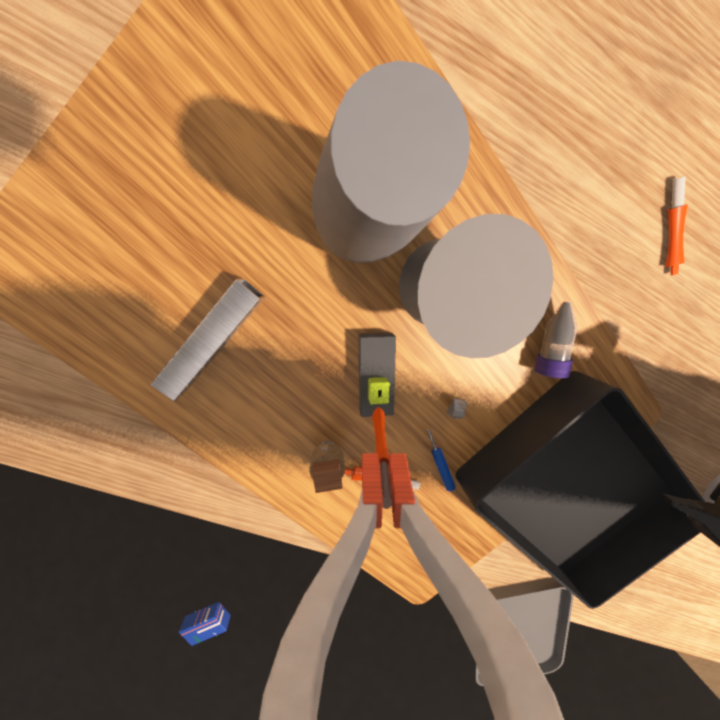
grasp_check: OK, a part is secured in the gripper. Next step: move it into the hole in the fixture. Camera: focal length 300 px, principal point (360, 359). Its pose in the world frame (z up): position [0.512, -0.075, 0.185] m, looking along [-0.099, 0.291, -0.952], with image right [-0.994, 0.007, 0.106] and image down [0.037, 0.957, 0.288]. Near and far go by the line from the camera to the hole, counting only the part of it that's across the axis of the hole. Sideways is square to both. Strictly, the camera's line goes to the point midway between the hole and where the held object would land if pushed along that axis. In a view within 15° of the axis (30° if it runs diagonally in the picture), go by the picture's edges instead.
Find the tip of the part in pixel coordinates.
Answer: (377, 410)
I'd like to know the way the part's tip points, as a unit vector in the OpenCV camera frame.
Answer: [0.00, -0.41, 0.91]
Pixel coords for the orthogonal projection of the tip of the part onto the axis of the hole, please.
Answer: (386, 410)
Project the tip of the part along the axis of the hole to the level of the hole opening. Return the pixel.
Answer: (371, 393)
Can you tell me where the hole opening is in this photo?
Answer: (379, 393)
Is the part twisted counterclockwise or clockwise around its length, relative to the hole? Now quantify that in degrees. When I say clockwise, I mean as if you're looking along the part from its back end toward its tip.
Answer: Hard to tell from this view: somewhere between 35.0° clockwise and 4.0° counterclockwise. A closer look or another angle would help.
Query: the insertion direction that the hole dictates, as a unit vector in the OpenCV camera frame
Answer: [-0.11, -0.29, 0.95]
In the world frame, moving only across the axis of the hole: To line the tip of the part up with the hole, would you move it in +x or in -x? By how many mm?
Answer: -x, 6.1 mm
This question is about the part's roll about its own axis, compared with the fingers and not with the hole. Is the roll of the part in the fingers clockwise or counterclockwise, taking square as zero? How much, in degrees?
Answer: Unclear from this view: probably between 16.0° clockwise and 23.0° counterclockwise. A closer look or another angle would help.
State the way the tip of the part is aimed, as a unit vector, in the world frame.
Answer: [-0.11, -0.12, -0.99]
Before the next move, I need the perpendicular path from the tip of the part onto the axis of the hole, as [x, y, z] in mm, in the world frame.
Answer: [-6.1, 0.3, 0.0]
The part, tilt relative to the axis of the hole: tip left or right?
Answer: Right
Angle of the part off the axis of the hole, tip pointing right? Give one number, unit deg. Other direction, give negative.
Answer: 8.2
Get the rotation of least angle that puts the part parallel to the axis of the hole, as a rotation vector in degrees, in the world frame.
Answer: [7, -6, 0]
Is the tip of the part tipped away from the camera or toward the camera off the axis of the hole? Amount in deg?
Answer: Toward, 4.6°
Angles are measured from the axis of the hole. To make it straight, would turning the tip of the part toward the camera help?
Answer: No
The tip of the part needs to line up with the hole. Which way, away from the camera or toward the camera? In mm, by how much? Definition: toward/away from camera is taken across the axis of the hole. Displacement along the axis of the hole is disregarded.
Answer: Away, 2.4 mm
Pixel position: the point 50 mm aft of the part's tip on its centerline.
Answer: (383, 465)
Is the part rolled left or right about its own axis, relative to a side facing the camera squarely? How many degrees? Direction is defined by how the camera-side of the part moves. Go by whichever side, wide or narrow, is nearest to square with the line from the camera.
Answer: Can't tell exactly from this view: probably between 11.0° left and 28.0° right. A closer look or another angle would help.
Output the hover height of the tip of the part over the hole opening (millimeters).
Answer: 28.0 mm
